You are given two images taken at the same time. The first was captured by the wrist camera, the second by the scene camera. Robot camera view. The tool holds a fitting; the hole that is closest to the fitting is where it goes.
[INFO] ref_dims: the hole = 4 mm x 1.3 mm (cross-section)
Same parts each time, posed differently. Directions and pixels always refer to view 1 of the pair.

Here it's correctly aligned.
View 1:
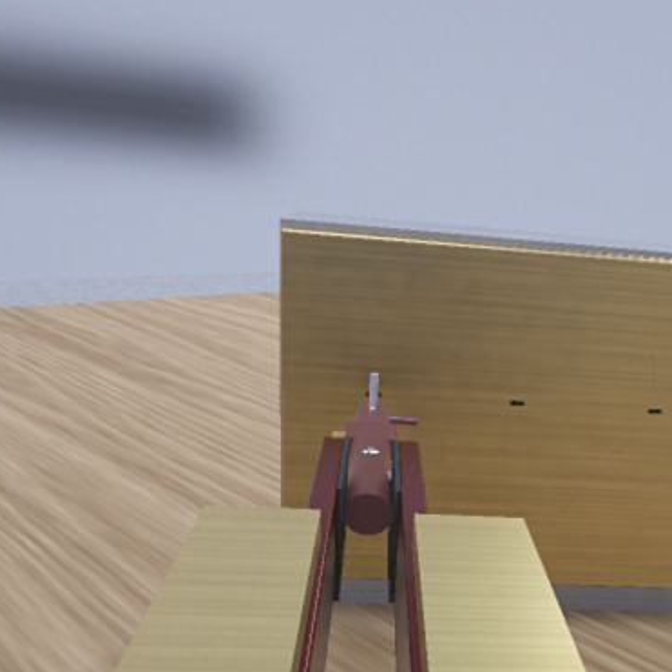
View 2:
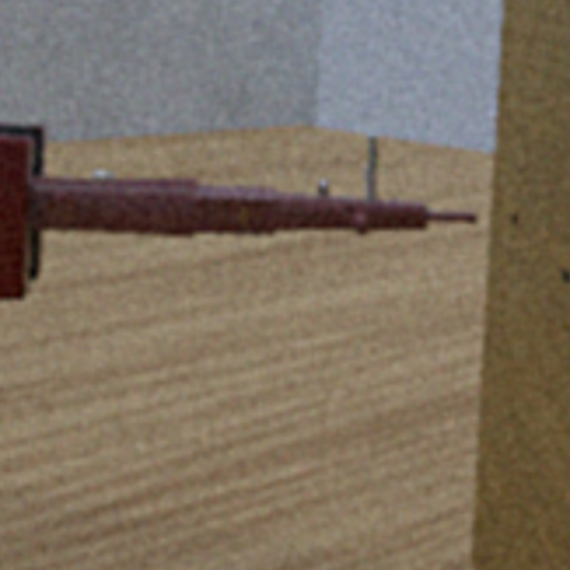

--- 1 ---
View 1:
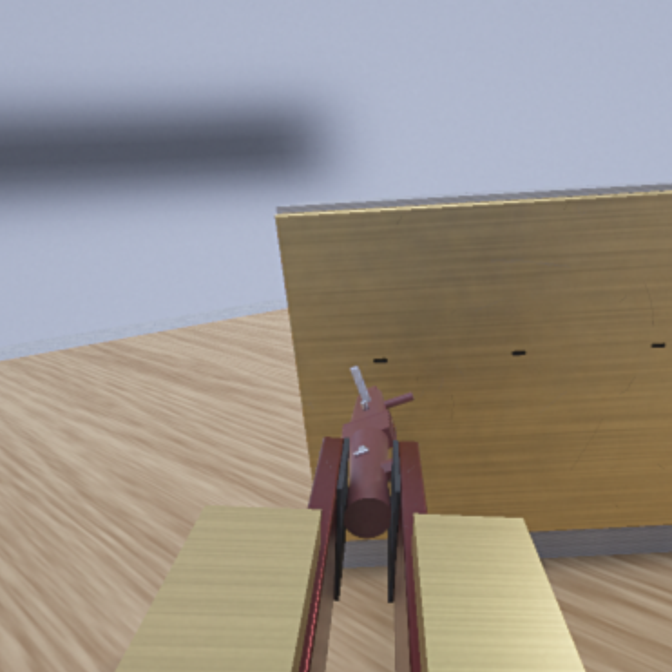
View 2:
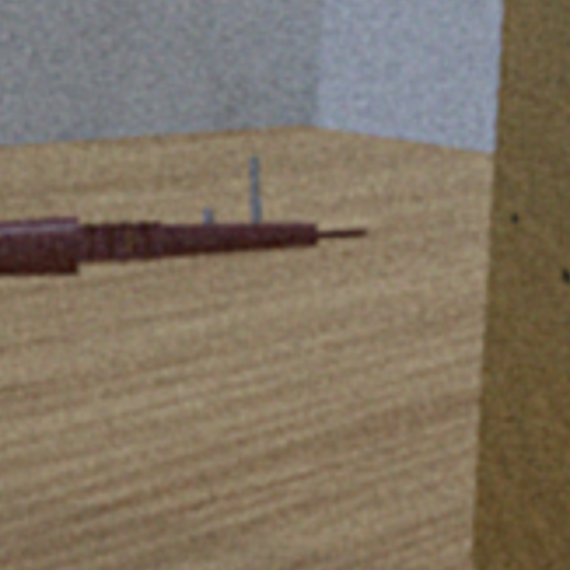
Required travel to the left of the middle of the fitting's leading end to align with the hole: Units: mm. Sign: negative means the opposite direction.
-0.9
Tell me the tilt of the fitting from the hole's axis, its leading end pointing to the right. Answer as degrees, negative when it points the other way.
-6
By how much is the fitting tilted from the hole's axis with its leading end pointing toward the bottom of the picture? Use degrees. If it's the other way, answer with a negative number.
-3
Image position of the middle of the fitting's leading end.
(370, 389)
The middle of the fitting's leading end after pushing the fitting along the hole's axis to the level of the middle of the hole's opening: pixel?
(377, 370)
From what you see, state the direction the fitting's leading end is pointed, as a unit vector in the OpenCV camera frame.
[-0.10, -0.44, 0.89]

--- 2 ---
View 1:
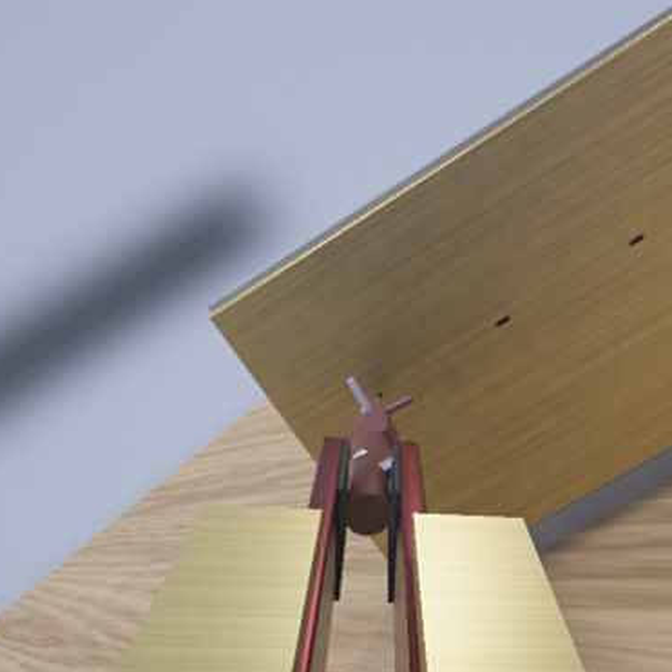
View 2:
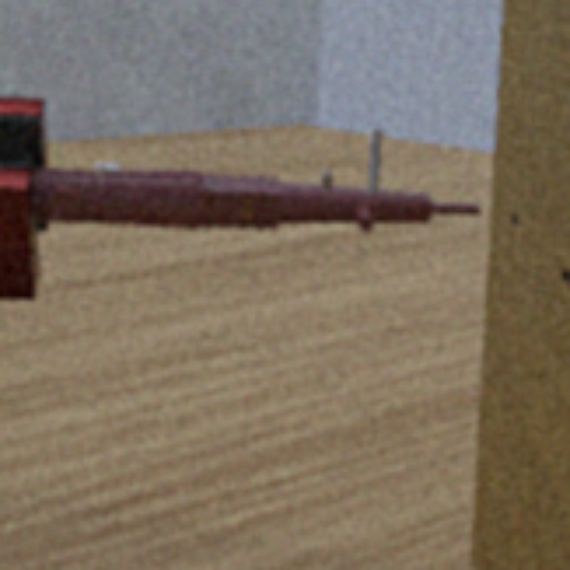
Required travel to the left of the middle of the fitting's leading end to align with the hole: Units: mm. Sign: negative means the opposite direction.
-0.6
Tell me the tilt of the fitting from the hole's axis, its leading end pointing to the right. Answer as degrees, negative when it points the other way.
0
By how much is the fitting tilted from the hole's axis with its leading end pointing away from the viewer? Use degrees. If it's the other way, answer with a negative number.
0
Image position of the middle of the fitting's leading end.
(373, 400)
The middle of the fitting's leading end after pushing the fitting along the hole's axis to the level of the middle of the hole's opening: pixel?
(373, 395)
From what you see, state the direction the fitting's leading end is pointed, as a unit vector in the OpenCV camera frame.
[-0.09, -0.39, 0.92]
